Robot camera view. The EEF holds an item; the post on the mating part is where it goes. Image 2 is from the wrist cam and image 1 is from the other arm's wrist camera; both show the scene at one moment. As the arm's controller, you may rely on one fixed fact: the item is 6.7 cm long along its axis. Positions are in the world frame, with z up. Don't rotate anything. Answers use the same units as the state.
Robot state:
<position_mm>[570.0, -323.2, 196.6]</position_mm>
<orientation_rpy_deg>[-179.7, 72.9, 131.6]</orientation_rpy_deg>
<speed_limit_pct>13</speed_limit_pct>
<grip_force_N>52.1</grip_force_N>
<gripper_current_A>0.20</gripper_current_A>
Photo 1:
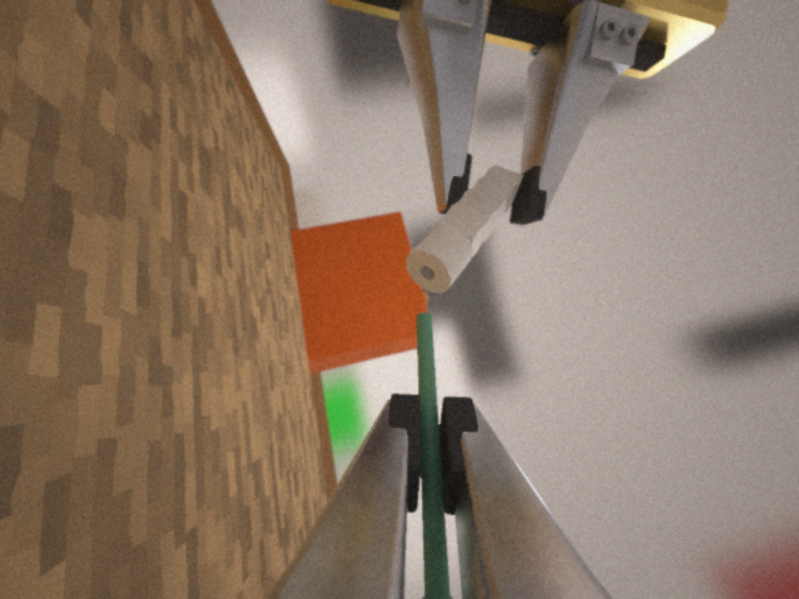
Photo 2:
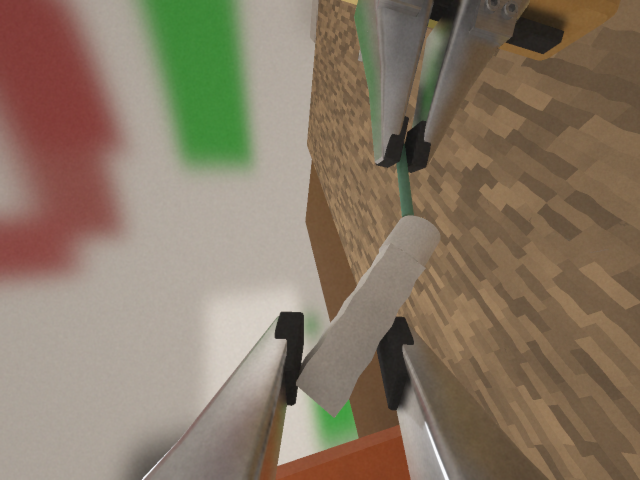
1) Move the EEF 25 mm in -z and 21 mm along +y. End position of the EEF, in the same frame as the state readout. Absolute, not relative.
[570.0, -302.2, 171.6]
